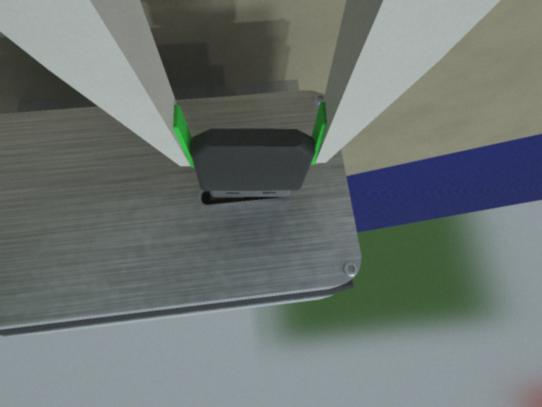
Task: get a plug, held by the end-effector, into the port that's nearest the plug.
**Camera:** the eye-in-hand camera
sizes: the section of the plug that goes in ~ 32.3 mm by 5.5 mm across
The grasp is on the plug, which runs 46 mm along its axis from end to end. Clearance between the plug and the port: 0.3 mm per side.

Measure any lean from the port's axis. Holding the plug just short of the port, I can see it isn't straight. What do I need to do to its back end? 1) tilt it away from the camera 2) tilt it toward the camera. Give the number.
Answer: 2
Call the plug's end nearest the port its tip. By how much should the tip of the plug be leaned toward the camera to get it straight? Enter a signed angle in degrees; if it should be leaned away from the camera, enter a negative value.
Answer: -2°
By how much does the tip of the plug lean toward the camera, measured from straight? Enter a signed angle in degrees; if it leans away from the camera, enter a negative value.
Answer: 2°
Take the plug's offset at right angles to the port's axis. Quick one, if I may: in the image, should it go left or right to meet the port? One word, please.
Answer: left
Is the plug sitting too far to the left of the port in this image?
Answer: No
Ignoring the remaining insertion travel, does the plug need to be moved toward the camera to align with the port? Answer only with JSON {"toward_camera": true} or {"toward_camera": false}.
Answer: {"toward_camera": true}
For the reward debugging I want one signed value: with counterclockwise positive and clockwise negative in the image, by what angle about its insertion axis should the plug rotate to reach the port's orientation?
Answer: 5°
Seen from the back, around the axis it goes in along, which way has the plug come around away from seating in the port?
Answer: Clockwise
